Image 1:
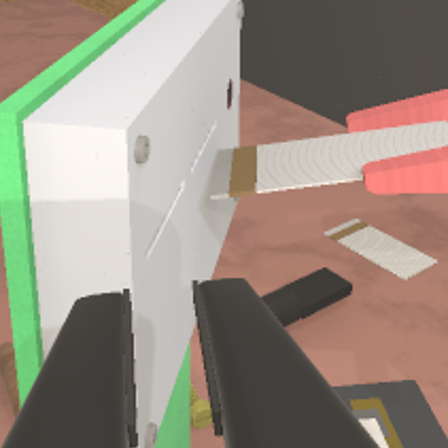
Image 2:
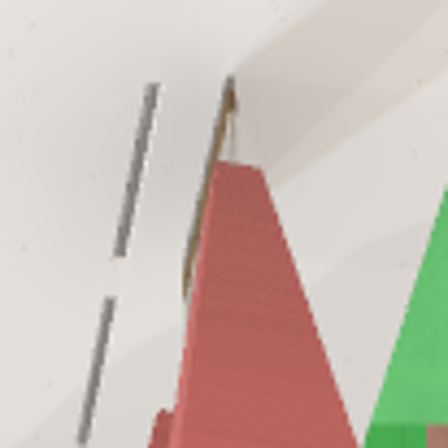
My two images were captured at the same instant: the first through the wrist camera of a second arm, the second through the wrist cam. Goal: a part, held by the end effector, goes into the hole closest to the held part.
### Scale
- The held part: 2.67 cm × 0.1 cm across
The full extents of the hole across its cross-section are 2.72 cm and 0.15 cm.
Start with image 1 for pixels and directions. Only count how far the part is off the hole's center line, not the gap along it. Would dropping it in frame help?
No
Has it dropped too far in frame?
Yes
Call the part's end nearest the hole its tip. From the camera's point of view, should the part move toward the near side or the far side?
Toward the near side.
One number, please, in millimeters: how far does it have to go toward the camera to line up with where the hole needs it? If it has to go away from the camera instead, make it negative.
+5.9 mm
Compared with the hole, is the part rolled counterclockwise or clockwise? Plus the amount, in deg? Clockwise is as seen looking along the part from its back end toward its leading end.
1.9° clockwise
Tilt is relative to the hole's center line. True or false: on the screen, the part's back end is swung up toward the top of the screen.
True
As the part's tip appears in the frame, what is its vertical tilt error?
Tip tilted down
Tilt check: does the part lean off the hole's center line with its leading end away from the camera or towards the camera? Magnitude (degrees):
2.6° towards
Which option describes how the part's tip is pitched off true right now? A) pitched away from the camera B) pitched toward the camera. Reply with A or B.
B
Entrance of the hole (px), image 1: x=204, y=143
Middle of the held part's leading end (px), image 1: x=214, y=173
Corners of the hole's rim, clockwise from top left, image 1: x=215, y=119, x=215, y=124, x=191, y=172, x=191, y=166
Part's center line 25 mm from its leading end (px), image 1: x=321, y=159
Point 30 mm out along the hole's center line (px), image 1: x=338, y=154
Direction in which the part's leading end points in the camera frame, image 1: [-0.98, 0.14, 0.12]
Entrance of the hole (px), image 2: x=136, y=174
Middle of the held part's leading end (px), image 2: x=208, y=171
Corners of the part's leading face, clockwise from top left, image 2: x=226, y=76, x=234, y=77, x=190, y=261, x=182, y=260
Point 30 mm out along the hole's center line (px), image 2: x=171, y=336
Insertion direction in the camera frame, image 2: [-0.15, -0.55, 0.82]
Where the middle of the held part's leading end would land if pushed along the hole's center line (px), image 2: x=205, y=162
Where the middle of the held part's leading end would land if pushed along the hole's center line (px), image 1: x=206, y=172
